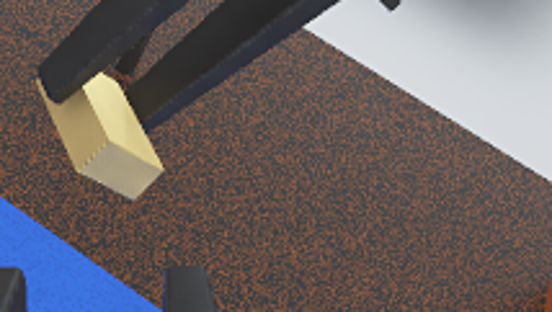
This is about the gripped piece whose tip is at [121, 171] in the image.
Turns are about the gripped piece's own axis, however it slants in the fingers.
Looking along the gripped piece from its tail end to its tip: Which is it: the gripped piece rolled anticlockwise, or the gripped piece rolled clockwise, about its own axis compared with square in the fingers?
clockwise

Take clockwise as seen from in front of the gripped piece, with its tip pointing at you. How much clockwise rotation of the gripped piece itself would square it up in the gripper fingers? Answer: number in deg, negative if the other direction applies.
+6
